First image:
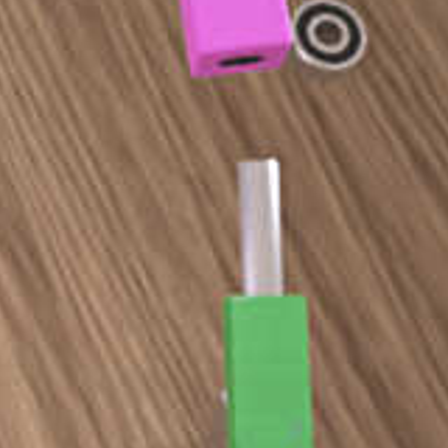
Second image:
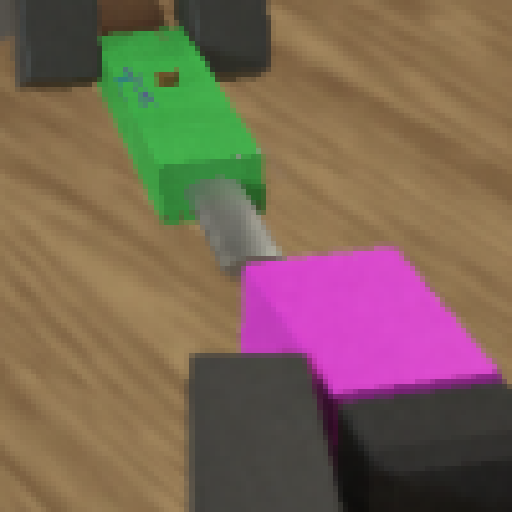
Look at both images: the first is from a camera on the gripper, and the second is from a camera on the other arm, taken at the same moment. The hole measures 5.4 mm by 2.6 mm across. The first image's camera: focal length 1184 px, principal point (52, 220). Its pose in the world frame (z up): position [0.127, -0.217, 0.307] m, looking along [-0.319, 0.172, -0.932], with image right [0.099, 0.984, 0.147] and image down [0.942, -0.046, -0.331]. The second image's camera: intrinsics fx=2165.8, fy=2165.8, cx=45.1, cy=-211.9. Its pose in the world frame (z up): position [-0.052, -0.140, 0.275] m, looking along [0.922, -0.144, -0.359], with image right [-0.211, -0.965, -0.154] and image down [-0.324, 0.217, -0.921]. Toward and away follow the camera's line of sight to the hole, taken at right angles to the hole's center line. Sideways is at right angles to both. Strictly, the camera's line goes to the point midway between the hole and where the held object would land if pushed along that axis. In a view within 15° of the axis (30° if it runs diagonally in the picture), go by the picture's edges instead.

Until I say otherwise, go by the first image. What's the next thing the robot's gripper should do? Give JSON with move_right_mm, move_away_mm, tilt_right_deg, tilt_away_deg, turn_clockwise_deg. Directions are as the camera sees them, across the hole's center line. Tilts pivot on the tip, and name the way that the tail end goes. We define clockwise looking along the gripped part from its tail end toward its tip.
{"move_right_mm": 0.2, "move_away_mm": -3.0, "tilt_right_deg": 7, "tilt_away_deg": -4, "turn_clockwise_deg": -4}

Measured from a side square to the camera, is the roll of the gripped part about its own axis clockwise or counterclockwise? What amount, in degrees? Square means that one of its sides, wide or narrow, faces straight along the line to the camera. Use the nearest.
Can't tell exactly from this view: somewhere between 24° clockwise and 8° counterclockwise. I'd look again from closer, or from another side.

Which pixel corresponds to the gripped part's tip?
(257, 162)

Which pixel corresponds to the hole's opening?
(241, 60)

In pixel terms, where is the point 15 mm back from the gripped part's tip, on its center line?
(262, 290)

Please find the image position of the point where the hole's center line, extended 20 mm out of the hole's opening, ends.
(270, 225)

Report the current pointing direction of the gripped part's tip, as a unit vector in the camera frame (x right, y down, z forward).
[-0.01, -0.99, 0.17]

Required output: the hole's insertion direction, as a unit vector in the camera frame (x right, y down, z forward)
[-0.12, -0.96, 0.25]

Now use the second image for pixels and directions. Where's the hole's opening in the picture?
(317, 307)

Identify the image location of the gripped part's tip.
(255, 267)

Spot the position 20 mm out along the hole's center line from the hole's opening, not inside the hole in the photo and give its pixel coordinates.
(225, 181)

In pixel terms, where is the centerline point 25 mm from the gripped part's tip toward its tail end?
(191, 150)

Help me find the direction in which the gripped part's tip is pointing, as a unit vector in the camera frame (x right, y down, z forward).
[0.12, 0.18, -0.98]

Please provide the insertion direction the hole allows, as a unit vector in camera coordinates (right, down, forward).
[0.23, 0.26, -0.94]

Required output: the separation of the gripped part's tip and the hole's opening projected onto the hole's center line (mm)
11.7

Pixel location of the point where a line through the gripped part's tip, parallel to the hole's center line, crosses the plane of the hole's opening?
(311, 347)

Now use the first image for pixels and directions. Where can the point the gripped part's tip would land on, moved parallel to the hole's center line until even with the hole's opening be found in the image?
(241, 70)

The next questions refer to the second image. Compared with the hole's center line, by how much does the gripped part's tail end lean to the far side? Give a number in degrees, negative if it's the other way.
8

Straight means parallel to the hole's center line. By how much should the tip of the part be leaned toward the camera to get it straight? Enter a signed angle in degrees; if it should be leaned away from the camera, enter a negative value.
-8°

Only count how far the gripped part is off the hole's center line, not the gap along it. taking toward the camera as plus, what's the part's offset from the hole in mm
-2.3 mm
